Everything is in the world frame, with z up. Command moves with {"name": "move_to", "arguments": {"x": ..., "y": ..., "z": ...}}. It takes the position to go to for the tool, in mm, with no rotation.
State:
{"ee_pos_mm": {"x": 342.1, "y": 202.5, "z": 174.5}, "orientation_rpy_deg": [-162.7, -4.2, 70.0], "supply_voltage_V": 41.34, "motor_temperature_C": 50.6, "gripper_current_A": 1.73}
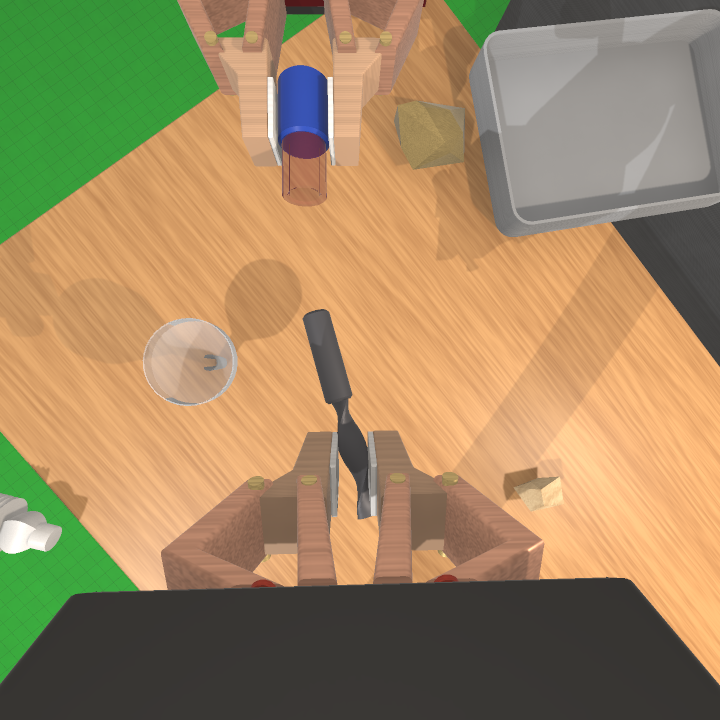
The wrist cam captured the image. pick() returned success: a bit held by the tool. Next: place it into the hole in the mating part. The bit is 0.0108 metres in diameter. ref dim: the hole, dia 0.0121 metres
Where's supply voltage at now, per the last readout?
41.34 V
